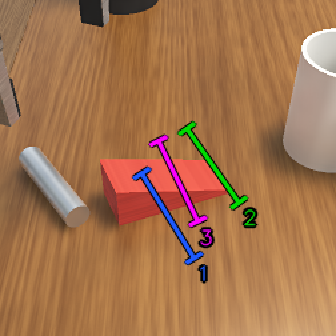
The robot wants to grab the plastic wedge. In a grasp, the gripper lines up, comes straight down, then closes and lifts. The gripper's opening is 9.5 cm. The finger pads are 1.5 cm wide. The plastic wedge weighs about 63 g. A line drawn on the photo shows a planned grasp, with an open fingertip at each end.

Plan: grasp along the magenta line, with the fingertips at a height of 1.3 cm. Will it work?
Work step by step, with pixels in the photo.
Open fingertips: [158, 140] and [197, 221]
Way in: clear.
The fingers overlap it by 0.6 cm from their tips.
Width at the pads: 3.8 cm
Once gripped, the pads press on it head-on.
Weight: about 63 g
Center of mass: [152, 186], 2.0 cm horizontally from the middle of where it's gripped
The pads can hold that.
Answer: Yes.
